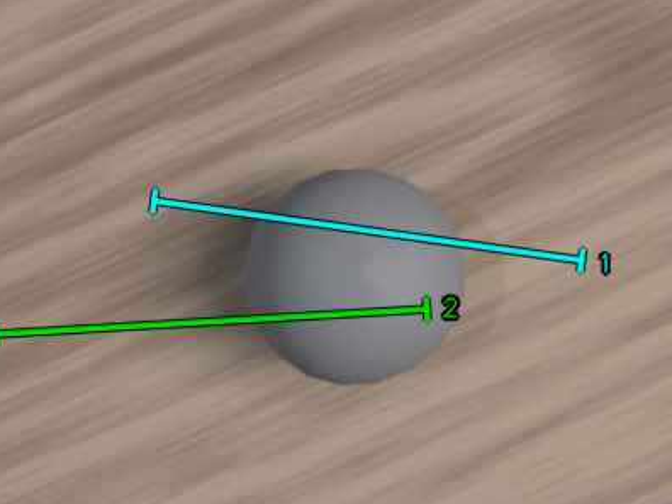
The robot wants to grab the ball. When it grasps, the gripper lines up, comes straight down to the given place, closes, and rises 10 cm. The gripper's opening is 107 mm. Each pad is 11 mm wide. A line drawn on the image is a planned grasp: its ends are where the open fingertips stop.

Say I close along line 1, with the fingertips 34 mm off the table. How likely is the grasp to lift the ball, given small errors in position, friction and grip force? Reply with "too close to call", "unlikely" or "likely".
likely
